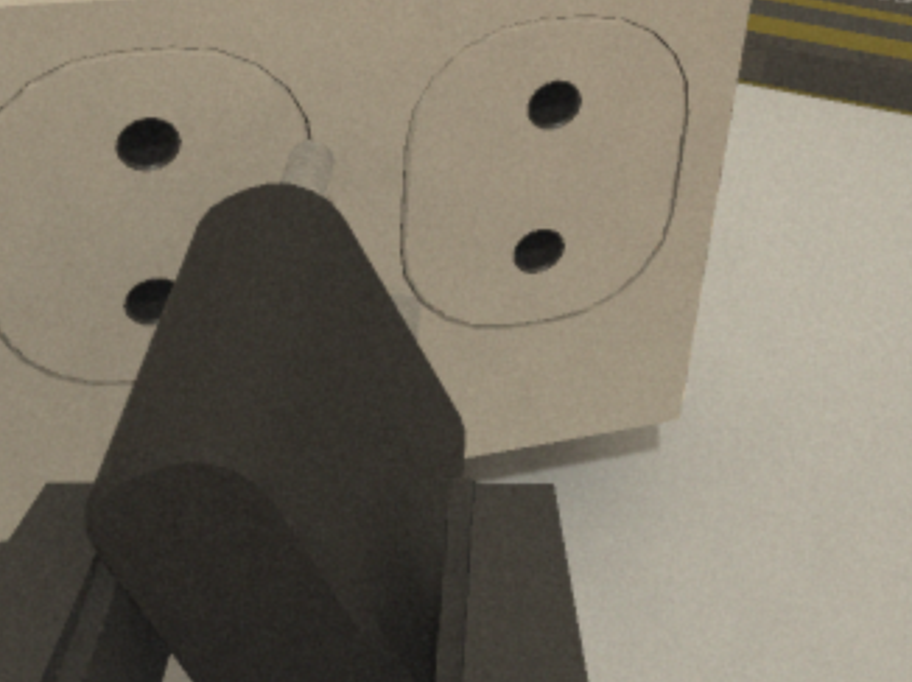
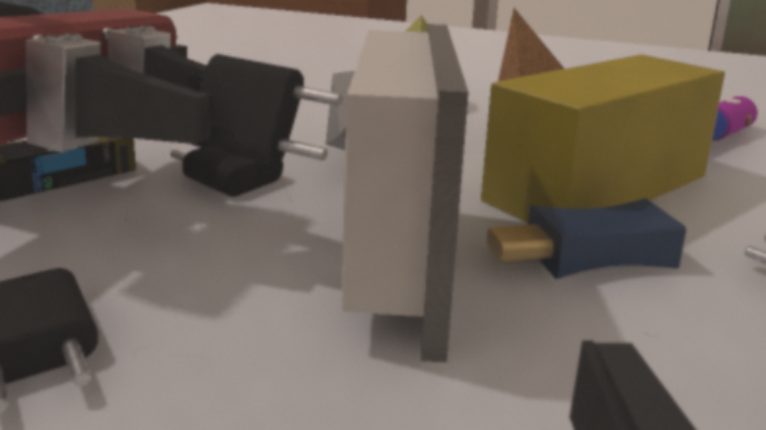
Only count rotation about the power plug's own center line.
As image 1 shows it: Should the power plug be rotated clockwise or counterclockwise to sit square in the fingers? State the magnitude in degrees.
Clockwise, 25 deg
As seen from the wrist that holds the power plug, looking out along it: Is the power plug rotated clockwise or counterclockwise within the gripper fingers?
Counterclockwise
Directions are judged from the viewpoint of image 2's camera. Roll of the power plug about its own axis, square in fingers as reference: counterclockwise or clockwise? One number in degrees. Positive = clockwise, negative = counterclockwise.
25
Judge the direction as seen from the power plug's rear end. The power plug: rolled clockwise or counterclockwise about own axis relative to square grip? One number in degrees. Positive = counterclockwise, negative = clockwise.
25
